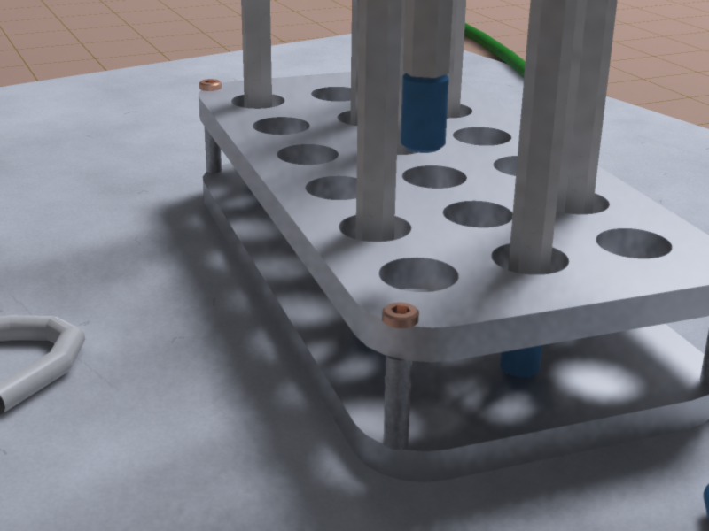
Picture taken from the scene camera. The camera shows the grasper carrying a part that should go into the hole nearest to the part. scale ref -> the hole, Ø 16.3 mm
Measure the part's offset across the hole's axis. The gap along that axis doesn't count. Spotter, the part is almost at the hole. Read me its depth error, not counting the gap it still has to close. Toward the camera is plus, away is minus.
-1.8 mm
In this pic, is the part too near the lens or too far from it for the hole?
Too far
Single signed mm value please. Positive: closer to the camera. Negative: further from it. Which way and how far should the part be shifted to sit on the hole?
1.8
